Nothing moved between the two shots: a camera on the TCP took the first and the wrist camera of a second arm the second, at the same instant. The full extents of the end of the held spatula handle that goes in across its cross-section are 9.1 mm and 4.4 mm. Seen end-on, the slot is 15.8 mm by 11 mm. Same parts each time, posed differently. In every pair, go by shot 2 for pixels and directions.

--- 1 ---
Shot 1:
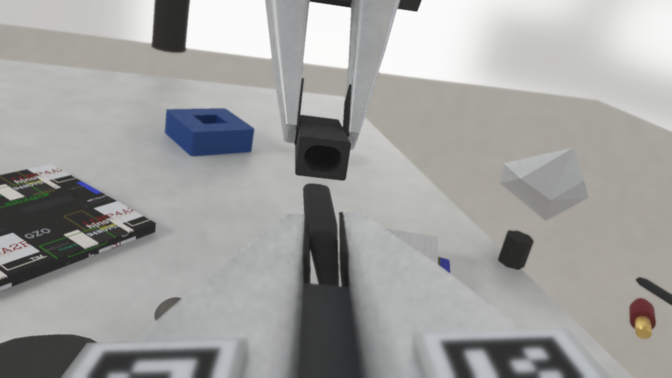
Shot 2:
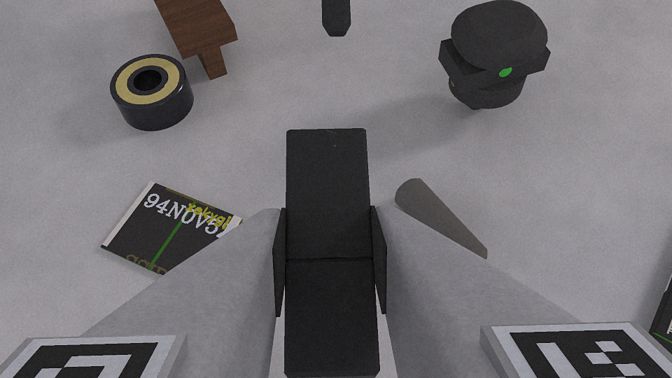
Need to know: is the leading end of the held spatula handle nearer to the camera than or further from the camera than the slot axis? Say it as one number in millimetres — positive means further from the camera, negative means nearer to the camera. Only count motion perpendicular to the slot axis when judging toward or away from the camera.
+1.7

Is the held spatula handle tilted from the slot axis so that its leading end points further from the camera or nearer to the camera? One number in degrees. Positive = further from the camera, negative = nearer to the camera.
0

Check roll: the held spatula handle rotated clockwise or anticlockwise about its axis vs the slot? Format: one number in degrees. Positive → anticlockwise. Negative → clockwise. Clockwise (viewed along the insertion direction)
0
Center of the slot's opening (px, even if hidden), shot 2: (326,143)
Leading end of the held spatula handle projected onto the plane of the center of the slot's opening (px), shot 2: (341,145)

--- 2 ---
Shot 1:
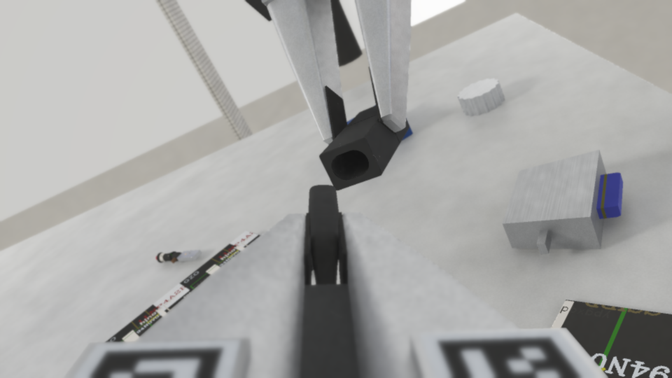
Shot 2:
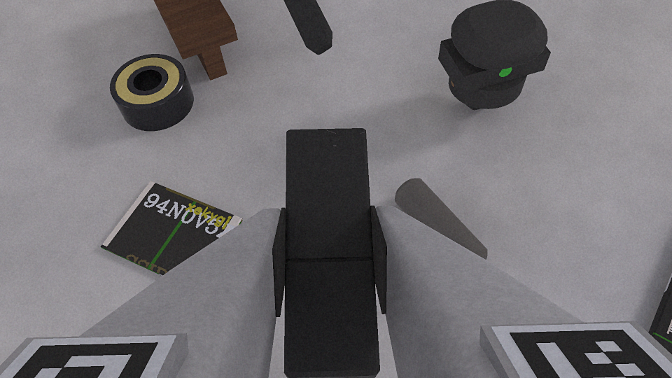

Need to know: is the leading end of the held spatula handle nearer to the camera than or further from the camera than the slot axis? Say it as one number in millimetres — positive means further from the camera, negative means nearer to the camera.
-3.2

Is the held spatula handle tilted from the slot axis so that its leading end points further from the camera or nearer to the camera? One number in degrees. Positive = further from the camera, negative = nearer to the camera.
0

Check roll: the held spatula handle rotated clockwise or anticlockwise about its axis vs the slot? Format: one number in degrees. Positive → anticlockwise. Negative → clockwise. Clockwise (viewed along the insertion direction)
-24
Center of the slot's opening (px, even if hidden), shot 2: (326,143)
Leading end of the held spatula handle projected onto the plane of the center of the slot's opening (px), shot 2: (326,137)

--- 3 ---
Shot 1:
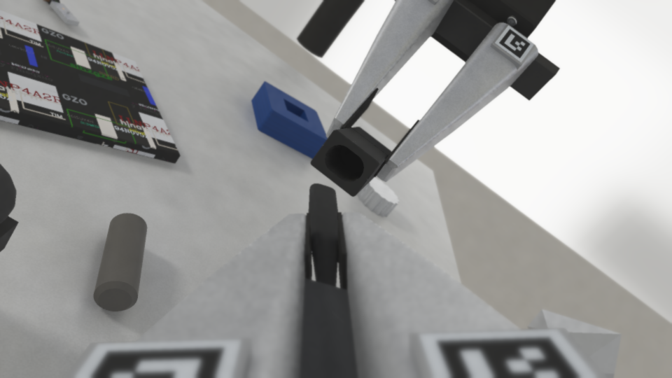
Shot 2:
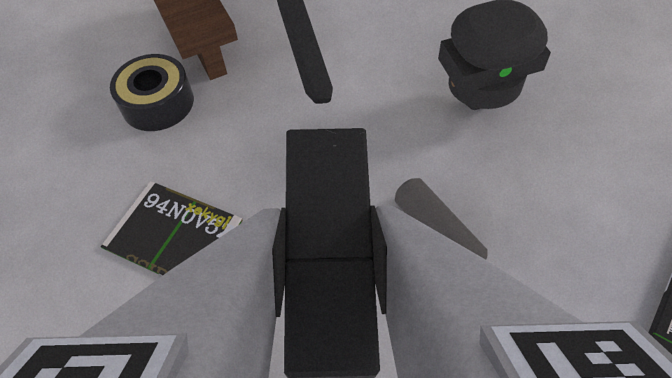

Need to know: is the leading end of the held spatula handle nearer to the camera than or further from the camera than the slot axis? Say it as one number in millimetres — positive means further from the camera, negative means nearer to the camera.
+8.2

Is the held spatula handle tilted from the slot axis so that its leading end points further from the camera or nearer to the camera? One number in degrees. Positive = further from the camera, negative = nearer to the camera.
+1

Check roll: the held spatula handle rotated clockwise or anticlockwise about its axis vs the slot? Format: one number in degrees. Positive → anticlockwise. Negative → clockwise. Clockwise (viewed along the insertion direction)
+18
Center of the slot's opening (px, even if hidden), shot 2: (326,143)
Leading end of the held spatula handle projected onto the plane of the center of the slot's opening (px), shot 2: (323,157)
